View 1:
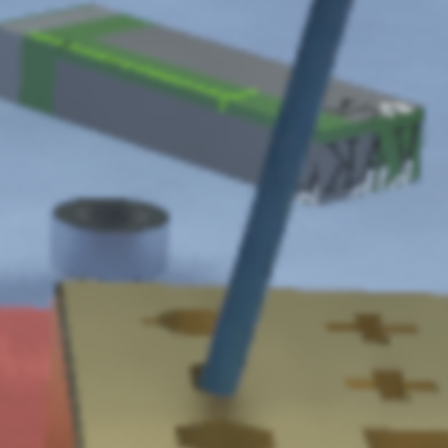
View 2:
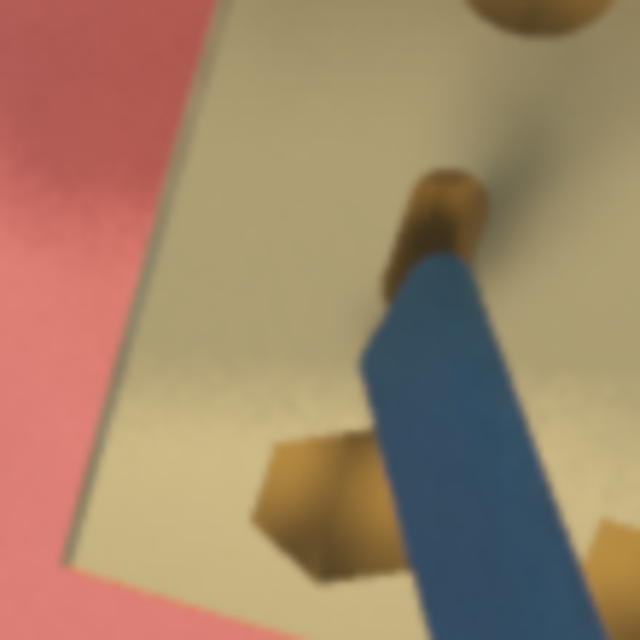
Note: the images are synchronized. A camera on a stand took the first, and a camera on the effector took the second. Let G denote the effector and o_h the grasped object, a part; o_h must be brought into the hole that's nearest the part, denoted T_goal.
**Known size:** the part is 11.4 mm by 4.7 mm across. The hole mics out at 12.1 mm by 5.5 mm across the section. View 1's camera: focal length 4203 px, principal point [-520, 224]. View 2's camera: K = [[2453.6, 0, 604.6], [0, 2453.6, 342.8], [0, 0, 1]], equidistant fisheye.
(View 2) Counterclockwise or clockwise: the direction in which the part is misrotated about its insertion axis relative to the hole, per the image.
clockwise

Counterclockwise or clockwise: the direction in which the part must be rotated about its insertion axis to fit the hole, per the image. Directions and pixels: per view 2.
counterclockwise

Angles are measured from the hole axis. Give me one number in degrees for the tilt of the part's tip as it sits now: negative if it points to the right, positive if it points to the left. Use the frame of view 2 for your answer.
+13°

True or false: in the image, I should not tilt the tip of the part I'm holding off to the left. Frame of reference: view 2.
True

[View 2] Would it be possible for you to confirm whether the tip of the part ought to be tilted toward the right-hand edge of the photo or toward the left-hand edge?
It ought to be tilted toward the right-hand edge.

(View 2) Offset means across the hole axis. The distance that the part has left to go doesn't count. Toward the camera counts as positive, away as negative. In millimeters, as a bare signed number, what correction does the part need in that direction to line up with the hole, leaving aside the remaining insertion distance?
5

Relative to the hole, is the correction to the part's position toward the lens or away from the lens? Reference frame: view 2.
Toward the lens

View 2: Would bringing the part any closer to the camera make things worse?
No
